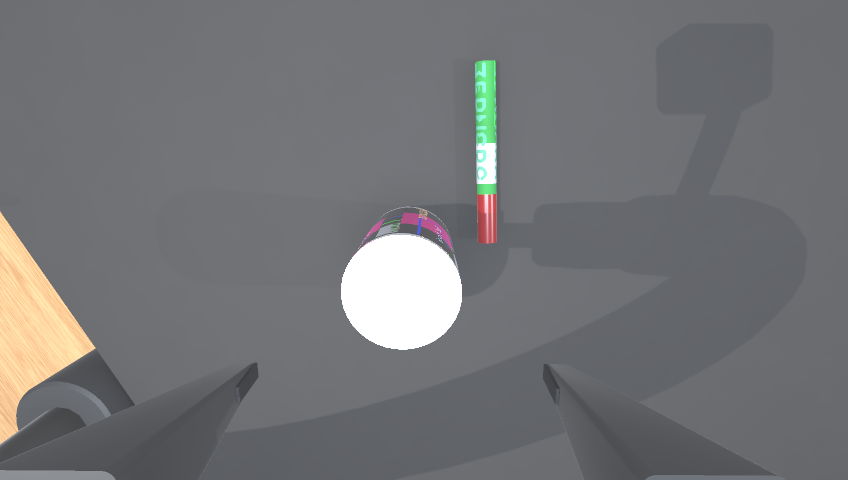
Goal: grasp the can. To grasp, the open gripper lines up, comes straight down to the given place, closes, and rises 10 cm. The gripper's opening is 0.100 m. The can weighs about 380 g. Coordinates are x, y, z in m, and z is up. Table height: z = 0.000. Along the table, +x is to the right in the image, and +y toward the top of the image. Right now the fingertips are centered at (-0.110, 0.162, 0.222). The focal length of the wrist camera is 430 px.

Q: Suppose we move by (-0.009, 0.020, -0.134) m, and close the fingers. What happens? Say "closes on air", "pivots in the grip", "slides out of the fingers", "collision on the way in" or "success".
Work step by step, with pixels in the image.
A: Open fingertips: (321, 233) and (477, 233)
Their height above the table: 0.088 m
Way in: clear.
The fingers overlap it by 0.022 m from their tips.
They meet a corner or a slope.
That's too steep for friction to hold.
Answer: slides out of the fingers

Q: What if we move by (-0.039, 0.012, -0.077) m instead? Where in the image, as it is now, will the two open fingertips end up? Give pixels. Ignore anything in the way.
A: (238, 271) and (430, 271)

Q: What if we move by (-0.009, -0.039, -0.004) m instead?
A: (248, 456) and (510, 457)

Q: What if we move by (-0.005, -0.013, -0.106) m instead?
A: (319, 297) and (486, 298)

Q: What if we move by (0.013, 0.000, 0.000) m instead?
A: (295, 369) and (580, 371)
